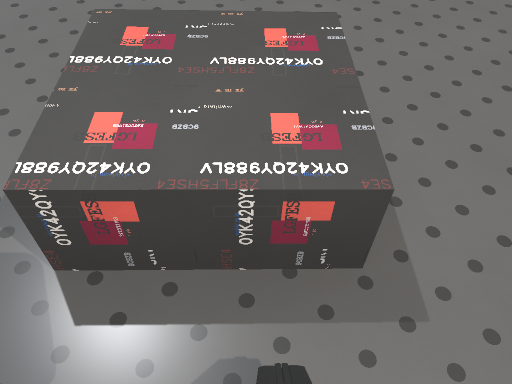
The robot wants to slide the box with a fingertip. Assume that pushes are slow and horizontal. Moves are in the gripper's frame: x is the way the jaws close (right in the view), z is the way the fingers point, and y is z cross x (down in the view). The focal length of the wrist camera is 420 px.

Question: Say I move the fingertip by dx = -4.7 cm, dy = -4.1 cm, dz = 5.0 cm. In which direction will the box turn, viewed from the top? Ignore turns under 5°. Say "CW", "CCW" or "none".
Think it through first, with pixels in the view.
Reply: The push goes from (280, 376) to (139, 192).
In the view, it goes mostly up.
The center of mass is at (213, 124). Projected to the push's height, it's at (214, 138).
The push's line passes left of the center of mass.
Pushing up, left of the center of mass, turns it clockwise.
Answer: CW
